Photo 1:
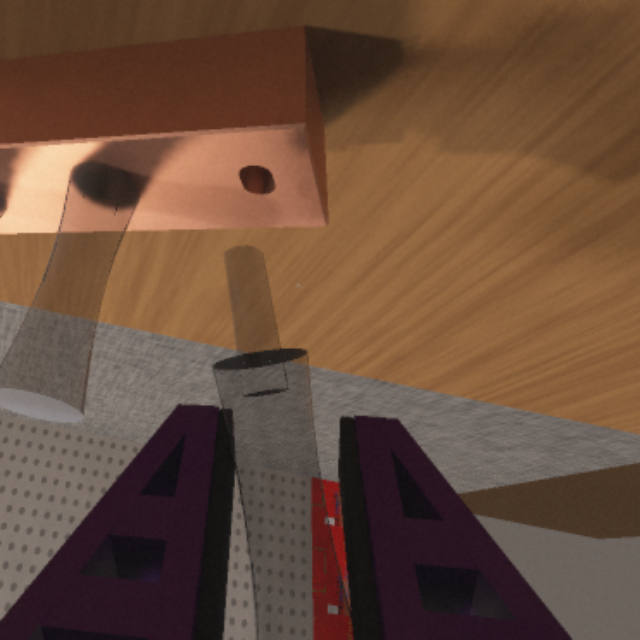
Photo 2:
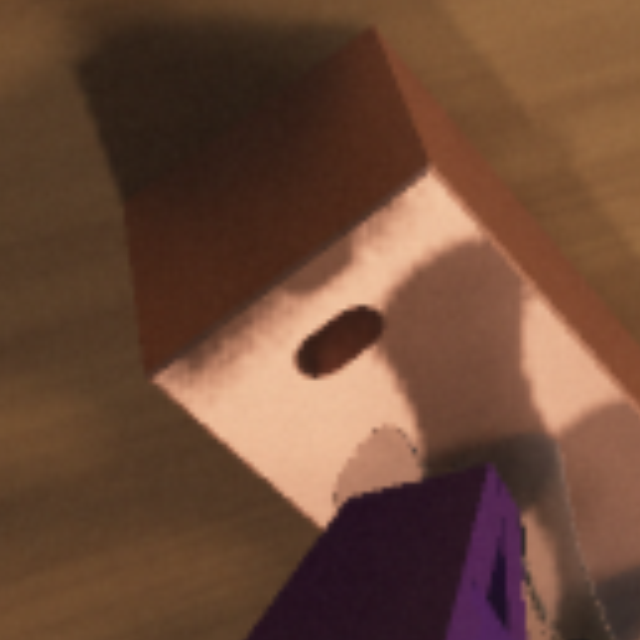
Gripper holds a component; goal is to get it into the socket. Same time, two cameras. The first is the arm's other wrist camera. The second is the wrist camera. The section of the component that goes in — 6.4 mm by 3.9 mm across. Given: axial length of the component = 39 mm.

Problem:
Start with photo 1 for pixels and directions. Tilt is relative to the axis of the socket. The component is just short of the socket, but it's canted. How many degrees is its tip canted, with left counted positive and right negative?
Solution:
+14.6°
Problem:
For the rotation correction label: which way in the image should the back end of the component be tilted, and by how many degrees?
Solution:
Left, 14.6°
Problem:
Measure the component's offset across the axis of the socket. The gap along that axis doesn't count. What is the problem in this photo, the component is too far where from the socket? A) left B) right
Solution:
A
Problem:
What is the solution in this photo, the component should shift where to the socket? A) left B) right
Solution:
B
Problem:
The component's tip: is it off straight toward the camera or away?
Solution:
Toward, by 8.8°.
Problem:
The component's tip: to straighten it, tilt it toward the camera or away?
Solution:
Away, by 8.8°.
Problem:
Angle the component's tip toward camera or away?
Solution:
away
